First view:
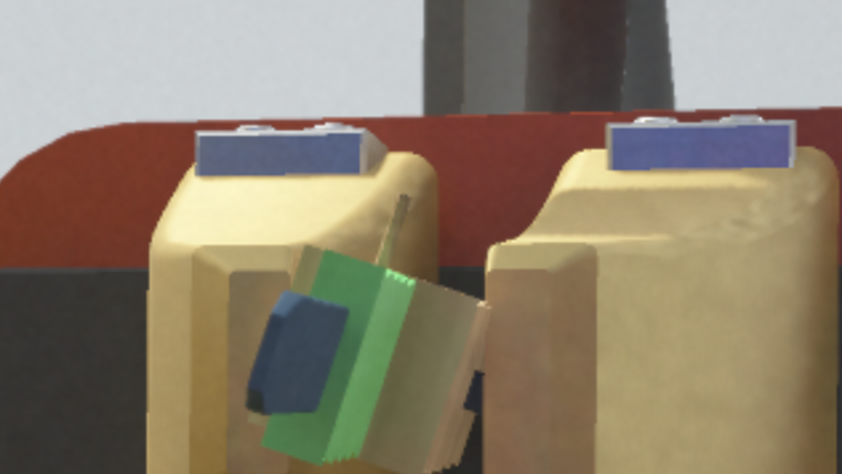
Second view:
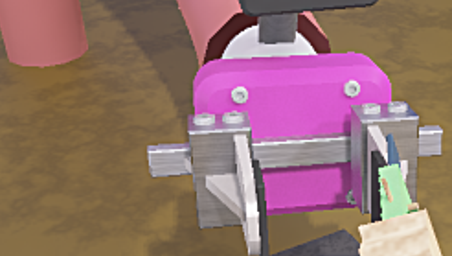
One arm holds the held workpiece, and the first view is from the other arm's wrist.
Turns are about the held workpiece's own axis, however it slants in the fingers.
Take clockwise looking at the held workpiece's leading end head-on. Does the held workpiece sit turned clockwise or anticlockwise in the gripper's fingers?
clockwise
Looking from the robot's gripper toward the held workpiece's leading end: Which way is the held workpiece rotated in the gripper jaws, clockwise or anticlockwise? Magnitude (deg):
17.8° anticlockwise
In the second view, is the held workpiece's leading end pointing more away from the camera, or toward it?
away
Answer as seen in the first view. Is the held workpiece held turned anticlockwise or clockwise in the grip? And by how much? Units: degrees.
17.8° clockwise
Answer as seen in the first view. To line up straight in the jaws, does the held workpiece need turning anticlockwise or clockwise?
anticlockwise
